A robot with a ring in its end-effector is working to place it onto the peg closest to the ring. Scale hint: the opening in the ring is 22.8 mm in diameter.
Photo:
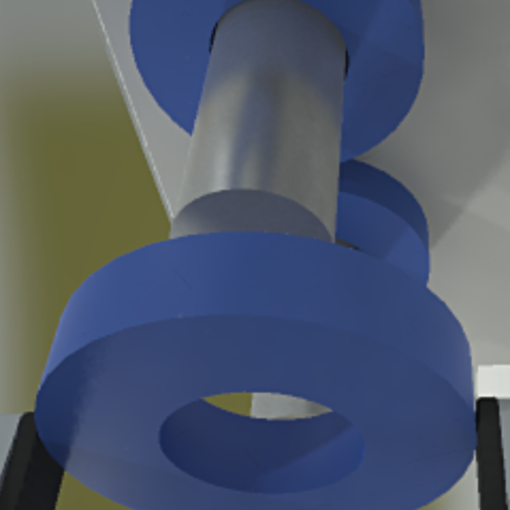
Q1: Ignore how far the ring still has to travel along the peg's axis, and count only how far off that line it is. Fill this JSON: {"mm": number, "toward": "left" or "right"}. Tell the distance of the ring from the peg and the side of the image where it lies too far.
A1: {"mm": 4.2, "toward": "right"}

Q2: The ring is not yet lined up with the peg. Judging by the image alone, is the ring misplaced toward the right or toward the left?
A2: Toward the right
